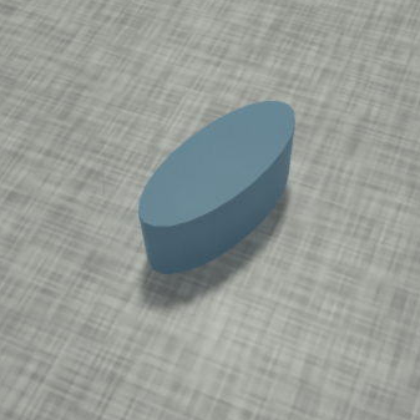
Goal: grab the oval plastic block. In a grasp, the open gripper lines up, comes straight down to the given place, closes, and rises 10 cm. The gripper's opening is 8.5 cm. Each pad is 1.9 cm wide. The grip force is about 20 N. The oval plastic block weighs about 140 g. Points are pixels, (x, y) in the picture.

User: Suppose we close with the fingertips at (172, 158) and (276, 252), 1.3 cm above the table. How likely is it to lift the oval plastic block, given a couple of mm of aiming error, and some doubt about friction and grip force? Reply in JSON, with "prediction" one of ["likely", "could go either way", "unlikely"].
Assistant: {"prediction": "likely"}
